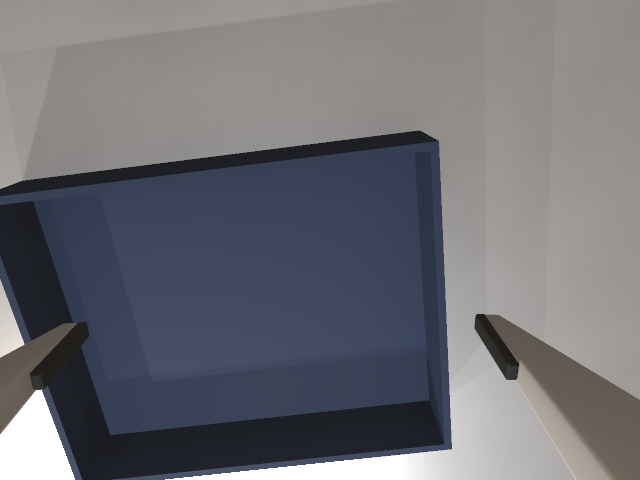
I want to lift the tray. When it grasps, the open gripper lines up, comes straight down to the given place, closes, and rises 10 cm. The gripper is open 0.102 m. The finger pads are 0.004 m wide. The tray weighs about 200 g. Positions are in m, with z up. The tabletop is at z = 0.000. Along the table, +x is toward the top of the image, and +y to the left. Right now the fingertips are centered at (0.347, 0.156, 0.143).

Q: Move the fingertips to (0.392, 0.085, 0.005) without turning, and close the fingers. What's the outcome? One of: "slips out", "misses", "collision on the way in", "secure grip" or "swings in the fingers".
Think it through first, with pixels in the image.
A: Open fingertips: (337, 113) and (539, 109)
Their height above the table: 0.005 m
Way in: clear.
Between the pads: nothing. They close 0.008 m to the side of it.
Answer: misses
